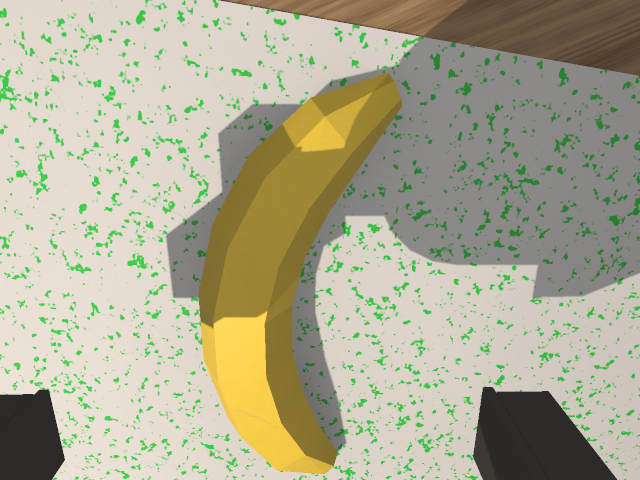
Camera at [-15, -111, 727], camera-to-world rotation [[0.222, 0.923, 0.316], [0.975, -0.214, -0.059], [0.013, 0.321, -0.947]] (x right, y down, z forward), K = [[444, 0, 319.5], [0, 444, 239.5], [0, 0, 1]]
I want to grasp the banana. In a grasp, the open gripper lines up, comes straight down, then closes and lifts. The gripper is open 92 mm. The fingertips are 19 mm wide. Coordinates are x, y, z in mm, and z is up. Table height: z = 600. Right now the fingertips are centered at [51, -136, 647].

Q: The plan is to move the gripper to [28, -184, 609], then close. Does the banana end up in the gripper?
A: No

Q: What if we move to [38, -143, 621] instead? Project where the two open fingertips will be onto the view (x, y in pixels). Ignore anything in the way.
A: [66, 321] and [412, 320]

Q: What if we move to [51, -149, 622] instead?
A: [65, 367] and [399, 366]

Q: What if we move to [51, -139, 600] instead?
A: [130, 321] and [418, 320]

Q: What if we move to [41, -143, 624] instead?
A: [65, 338] and [415, 336]

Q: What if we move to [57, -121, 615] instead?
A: [174, 351] and [489, 350]
